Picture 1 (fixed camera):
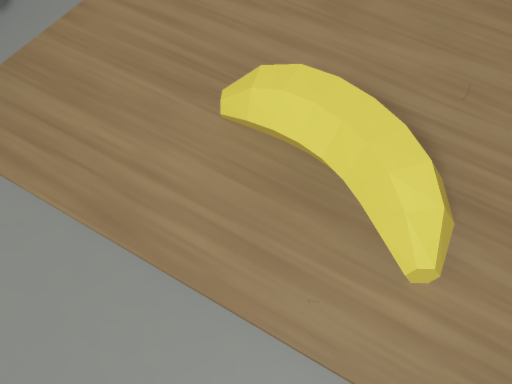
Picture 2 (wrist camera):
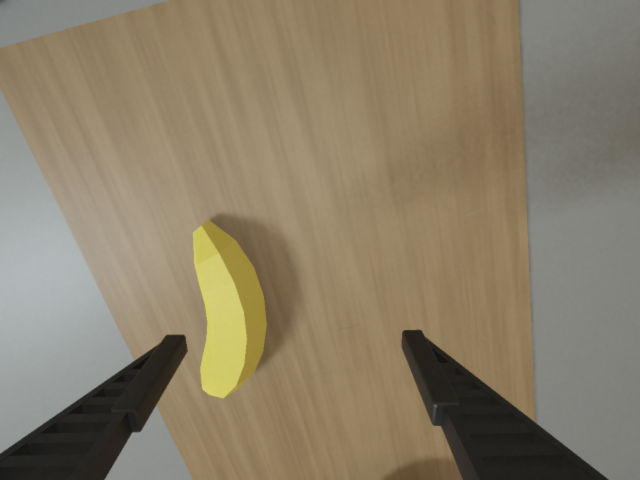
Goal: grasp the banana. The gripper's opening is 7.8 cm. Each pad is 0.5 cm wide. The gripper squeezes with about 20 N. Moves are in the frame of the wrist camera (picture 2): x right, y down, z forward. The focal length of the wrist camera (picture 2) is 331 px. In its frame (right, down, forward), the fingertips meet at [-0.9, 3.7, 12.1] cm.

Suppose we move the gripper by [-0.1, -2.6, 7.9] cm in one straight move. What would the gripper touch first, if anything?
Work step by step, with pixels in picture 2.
Path of the gripper's tip: [294, 340] to [302, 258]
Height above the table: 8.3 cm to 0.1 cm
After 5.6 cm, a finger hits the banana at [225, 284].
Answer: The banana

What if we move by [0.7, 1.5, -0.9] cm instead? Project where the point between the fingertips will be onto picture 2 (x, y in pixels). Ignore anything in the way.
[313, 393]

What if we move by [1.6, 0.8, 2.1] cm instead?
[335, 343]

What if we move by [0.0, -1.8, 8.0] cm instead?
[304, 271]
